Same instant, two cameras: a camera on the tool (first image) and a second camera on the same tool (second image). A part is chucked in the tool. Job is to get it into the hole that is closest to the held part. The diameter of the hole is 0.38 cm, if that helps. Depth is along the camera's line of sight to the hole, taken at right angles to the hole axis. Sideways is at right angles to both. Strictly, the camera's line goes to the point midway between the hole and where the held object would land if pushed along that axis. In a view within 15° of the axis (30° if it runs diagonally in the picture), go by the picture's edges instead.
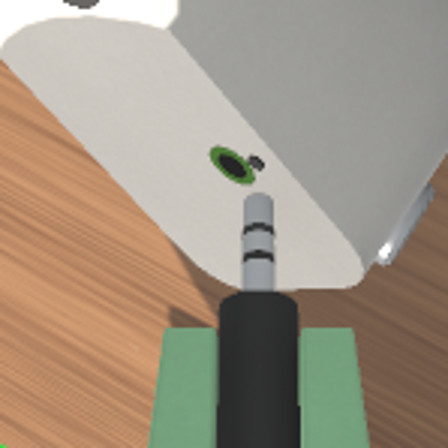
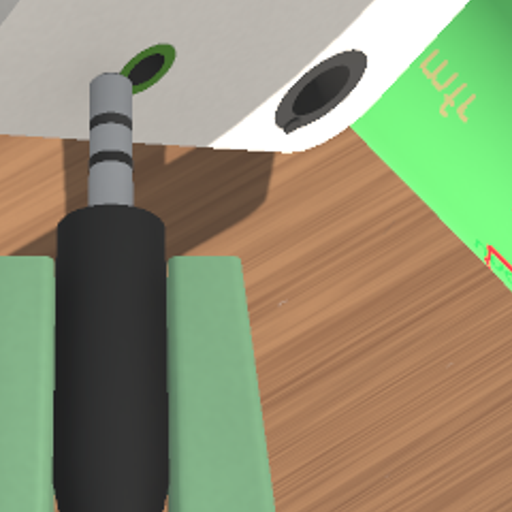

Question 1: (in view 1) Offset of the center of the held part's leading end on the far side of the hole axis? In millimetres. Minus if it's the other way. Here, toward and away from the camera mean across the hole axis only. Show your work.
View 1: tip at (258, 199), hole at (232, 165)
View 2: tip at (110, 80), hole at (145, 69)
Let g be the gap along the axis, d the offset away from view 1's camera, and s the offset to the right in view 1
s ≈ 4.6 mm
In view 1 it looks 1.1 mm out along the axis: 0.89 g + 0.46 d - 0.01 s = 1.1
In view 2 it looks -1.0 mm out along the axis: 0.88 g - 0.35 d - 0.3 s = -1.0
Solving: g = 0.8 mm, d = 0.9 mm
Answer: +0.9

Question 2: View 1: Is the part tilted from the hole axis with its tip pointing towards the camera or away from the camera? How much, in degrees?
13° away

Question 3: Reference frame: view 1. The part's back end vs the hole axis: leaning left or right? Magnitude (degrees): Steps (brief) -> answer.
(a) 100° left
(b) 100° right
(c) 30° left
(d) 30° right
Tip at (258, 199)
20 mm back along its center line: (258, 359)
If it were straight, that would be at (158, 334)
The difference has a component of 93.4 px right
At about 9.42 px/mm, that's 93.4 / 9.42 = 9.9 mm
Its back end leans asin(9.9 / 20) = 30° that way, so its tip points left
Answer: d
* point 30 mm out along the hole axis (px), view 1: (75, 373)
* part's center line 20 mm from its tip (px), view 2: (110, 299)
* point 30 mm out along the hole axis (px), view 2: (354, 342)
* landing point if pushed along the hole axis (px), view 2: (105, 73)
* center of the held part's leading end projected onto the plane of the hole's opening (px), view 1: (262, 194)

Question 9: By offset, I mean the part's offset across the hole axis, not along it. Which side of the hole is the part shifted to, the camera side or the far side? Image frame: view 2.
The camera side, 3.7 mm.

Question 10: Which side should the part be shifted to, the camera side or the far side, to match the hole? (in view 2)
The far side, 3.7 mm.
